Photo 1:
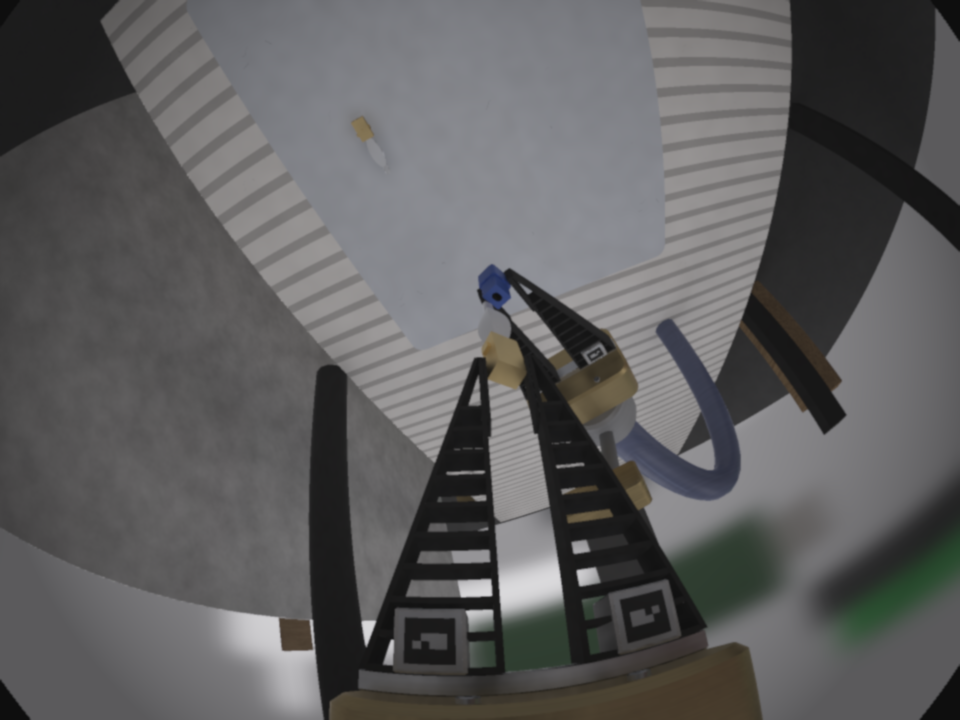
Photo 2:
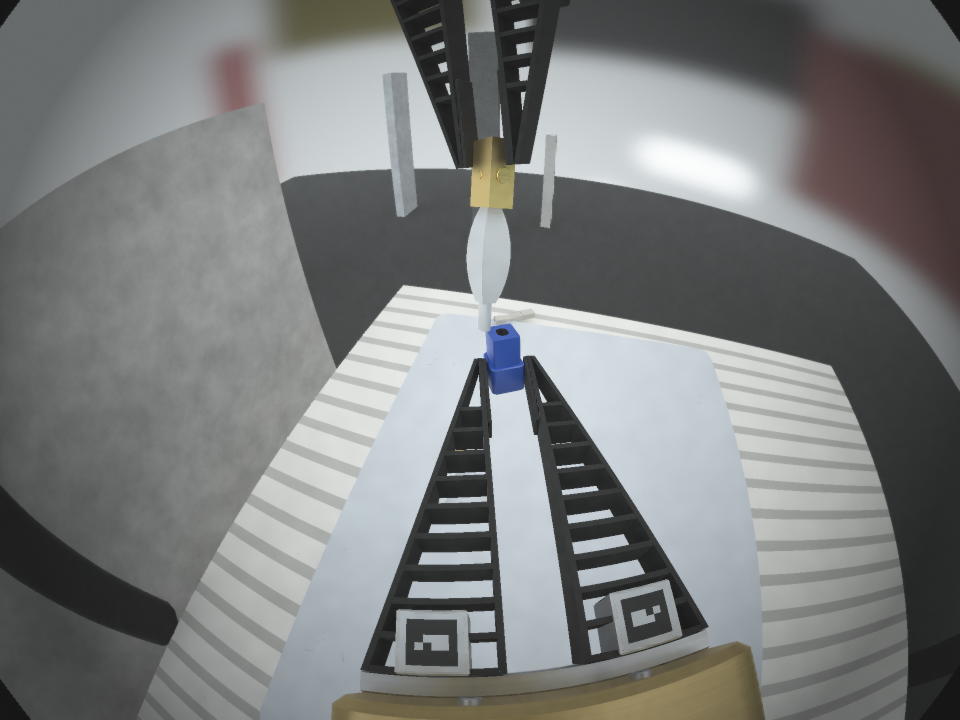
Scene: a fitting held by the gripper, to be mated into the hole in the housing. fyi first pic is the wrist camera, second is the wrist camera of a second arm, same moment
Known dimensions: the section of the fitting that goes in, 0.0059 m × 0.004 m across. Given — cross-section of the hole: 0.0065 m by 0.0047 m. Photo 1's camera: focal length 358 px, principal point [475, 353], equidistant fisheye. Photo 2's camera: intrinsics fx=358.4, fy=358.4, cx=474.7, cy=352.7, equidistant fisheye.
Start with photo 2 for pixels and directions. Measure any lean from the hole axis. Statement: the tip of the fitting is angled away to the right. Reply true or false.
false
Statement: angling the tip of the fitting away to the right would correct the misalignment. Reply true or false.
true
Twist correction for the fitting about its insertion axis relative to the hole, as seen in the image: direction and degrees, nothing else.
clockwise 16°
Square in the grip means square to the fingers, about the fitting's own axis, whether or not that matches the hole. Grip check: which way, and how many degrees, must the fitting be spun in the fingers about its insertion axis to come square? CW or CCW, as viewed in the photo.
CCW 28°
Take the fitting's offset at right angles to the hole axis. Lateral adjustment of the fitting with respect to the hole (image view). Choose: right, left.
Right
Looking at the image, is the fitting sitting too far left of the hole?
Yes
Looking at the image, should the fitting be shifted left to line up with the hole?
No
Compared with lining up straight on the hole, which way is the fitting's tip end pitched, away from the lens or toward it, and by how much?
Toward the lens, 7°
